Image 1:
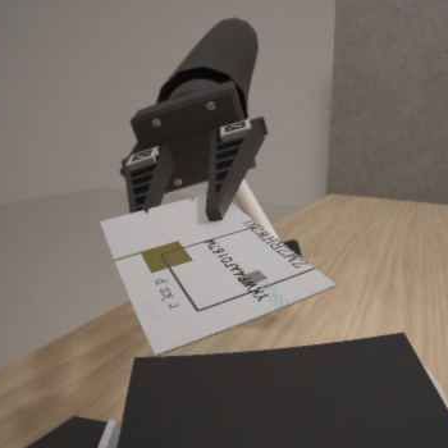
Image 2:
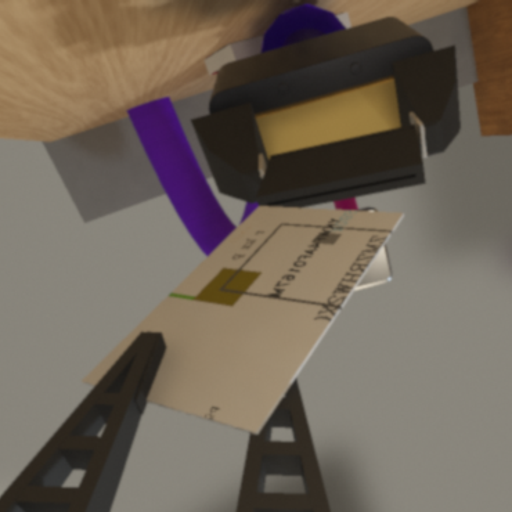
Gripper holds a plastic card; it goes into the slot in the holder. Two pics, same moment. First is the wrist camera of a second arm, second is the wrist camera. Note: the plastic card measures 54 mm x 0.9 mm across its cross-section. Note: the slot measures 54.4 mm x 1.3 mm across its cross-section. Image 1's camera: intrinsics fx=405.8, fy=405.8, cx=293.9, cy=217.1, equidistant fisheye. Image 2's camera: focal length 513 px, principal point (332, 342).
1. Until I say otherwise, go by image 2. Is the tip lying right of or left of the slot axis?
Left
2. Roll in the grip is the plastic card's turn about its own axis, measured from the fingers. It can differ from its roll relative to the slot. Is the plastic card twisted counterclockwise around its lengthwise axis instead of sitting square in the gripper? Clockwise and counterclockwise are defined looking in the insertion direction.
Yes
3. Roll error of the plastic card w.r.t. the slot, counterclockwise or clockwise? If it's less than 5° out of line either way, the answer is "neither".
neither
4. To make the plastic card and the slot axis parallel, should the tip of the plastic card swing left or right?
Left
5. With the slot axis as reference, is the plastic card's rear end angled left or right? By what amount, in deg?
22.3° left
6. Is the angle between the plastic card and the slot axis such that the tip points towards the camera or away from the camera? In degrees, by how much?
8.9° towards
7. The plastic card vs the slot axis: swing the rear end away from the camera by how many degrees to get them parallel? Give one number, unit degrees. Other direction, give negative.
-8.9
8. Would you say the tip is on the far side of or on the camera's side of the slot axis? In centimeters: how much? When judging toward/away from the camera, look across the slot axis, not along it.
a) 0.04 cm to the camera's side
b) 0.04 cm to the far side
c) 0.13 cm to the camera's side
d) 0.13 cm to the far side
c
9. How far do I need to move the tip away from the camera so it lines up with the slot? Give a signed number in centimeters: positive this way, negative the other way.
0.13
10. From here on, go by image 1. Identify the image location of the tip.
(253, 319)
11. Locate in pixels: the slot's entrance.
(272, 360)
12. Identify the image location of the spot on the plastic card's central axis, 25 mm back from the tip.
(215, 274)
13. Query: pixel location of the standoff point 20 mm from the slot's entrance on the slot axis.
(263, 307)
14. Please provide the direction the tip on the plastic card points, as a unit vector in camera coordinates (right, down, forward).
[0.55, 0.36, -0.76]
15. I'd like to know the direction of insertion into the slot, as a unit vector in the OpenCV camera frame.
[0.16, 0.41, -0.90]
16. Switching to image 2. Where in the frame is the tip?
(326, 210)
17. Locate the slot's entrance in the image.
(339, 190)
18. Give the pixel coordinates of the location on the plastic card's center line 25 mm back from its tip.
(289, 253)
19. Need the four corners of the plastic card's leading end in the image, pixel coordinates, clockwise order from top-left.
(262, 205), (399, 212), (400, 214), (263, 208)
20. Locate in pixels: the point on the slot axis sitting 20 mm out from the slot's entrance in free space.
(337, 217)
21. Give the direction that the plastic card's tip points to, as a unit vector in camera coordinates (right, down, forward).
[0.43, -0.67, 0.60]
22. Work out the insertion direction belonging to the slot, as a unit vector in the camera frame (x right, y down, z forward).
[0.05, -0.66, 0.75]
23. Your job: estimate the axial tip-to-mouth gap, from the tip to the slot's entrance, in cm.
1.83
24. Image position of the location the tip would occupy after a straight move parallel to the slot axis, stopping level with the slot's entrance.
(329, 186)
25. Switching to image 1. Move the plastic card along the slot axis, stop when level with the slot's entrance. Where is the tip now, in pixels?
(259, 369)
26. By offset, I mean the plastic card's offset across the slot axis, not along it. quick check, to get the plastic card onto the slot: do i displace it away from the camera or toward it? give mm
toward the camera, 2.1 mm
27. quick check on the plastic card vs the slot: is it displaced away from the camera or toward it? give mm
away from the camera, 2.1 mm
